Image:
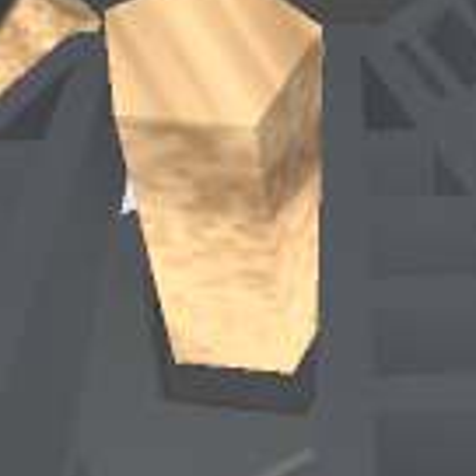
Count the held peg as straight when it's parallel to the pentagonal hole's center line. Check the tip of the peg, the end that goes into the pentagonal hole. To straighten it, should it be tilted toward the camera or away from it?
Away from it

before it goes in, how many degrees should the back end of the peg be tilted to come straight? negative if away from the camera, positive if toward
+7°
